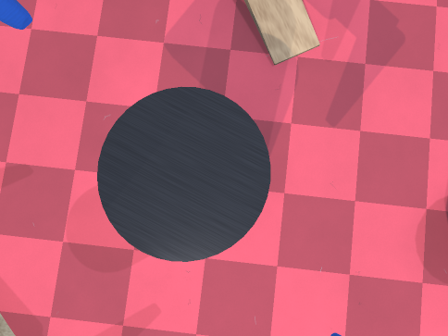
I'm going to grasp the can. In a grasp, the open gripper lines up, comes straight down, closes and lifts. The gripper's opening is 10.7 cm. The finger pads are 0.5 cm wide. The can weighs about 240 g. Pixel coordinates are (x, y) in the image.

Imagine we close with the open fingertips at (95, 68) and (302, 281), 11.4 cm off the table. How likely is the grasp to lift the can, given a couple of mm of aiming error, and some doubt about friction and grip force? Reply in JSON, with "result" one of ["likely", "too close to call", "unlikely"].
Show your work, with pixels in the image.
Way in: clear.
The fingers overlap it by 2.0 cm from their tips.
Width at the pads: 5.2 cm
Once gripped, the pads press on it head-on.
Weight: about 240 g
Center of mass: (210, 171), 0.2 cm horizontally from the middle of where it's gripped
The pads can hold that.
Answer: {"result": "likely"}
